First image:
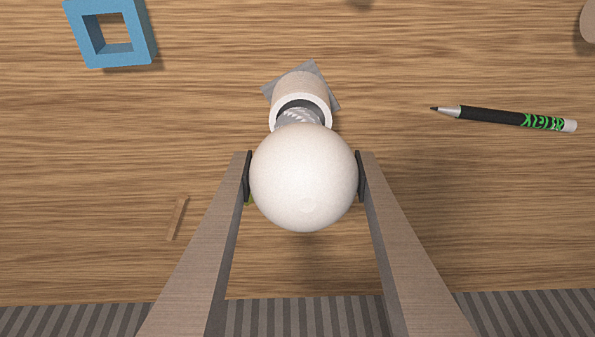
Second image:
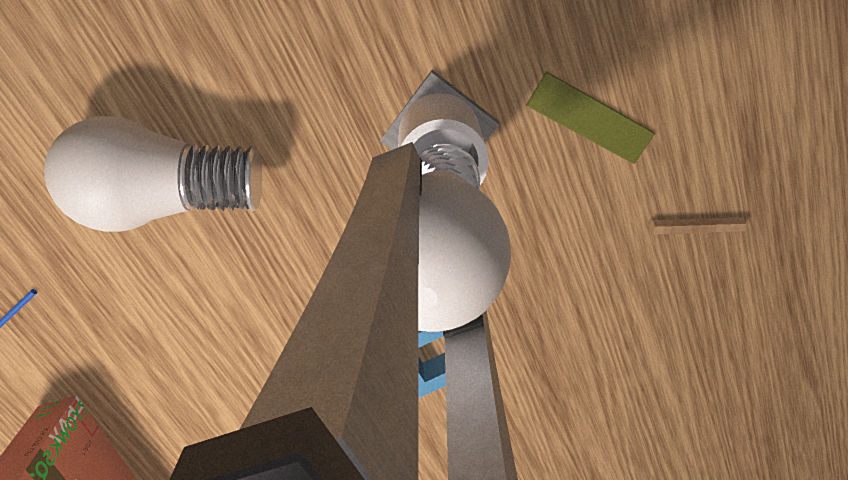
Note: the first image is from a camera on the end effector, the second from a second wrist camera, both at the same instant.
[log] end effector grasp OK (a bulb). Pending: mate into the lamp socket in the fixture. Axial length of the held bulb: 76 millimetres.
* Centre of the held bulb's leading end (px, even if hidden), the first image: x=298, y=129
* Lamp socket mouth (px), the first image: x=300, y=122
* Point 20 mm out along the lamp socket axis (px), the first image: x=300, y=139
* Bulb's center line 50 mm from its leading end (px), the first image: x=303, y=172
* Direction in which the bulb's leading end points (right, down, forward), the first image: [-0.05, -0.43, 0.90]
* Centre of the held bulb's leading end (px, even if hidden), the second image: x=445, y=176
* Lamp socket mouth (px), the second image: x=442, y=163
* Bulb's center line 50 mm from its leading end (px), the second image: x=433, y=245
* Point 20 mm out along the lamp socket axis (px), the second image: x=445, y=185
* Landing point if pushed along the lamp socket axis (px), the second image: x=443, y=166
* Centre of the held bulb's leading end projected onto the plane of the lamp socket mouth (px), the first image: x=298, y=122

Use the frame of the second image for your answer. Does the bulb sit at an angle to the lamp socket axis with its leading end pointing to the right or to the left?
Right

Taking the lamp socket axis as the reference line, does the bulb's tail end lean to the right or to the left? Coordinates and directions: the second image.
Left

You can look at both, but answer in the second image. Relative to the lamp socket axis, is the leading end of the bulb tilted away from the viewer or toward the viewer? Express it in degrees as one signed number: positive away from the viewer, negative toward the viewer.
+1

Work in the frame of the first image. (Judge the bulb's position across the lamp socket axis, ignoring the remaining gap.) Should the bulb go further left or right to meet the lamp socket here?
right

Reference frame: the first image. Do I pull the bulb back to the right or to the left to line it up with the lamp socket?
right
